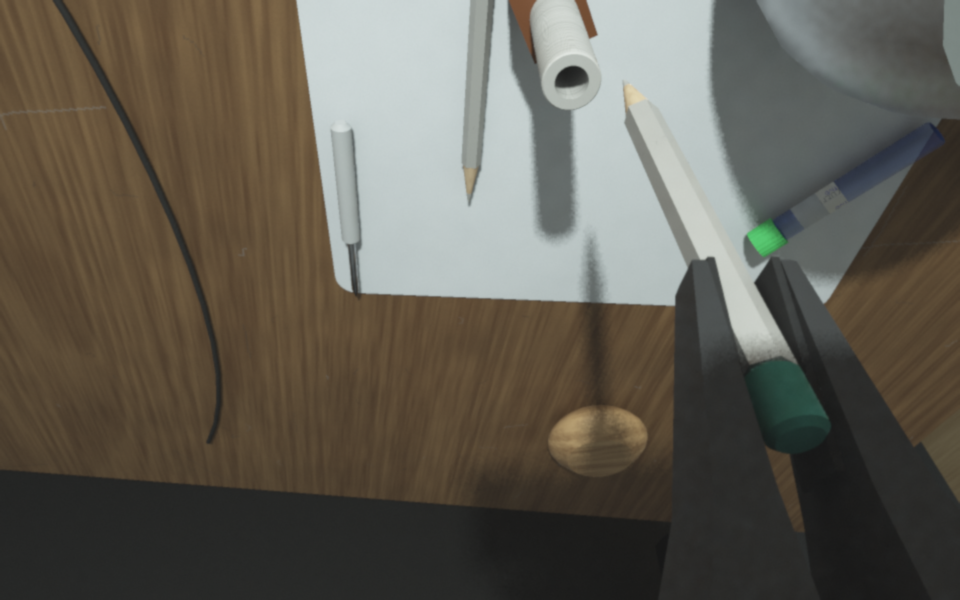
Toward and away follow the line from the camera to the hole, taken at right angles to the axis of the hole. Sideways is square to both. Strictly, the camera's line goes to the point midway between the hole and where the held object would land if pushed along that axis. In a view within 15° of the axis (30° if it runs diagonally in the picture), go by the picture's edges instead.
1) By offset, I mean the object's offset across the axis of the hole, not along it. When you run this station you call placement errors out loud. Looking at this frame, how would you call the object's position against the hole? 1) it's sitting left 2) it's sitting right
2
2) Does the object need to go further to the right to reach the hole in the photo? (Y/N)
N
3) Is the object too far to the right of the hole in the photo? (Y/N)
Y
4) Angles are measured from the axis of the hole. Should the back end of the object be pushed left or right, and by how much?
Left, 2°
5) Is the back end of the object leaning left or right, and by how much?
Right, 2°
